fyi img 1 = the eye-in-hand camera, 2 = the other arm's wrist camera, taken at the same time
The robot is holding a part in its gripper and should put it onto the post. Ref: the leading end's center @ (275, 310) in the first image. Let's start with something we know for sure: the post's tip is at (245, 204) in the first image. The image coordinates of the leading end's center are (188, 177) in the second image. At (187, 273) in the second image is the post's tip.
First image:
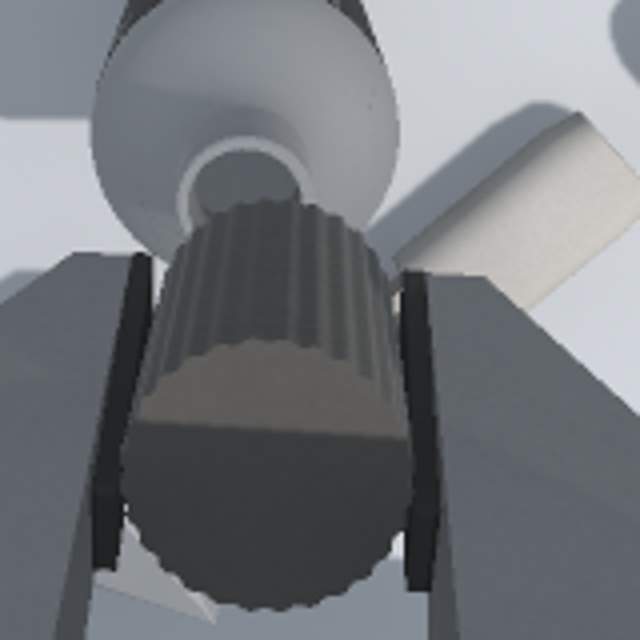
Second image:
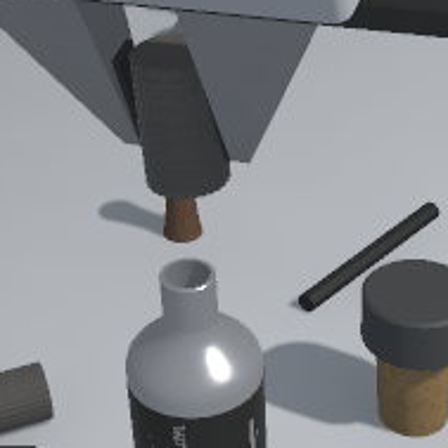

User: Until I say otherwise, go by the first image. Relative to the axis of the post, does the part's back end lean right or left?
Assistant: Left

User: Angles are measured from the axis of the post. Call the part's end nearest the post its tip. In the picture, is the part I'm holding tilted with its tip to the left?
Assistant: No

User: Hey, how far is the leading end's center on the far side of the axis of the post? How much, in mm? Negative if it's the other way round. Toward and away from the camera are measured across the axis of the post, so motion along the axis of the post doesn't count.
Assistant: +0.7

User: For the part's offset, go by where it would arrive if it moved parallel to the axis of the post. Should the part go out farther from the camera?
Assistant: No

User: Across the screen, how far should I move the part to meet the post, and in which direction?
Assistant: 2.3 mm to the left
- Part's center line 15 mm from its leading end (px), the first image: (271, 386)
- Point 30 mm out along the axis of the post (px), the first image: (245, 319)
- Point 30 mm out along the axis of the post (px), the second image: (178, 158)
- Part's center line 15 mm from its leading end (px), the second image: (181, 114)
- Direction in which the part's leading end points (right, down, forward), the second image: [0.10, 0.87, 0.48]
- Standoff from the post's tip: 26.2 mm
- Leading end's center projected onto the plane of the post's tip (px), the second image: (195, 277)
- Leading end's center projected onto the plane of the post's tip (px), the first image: (270, 211)
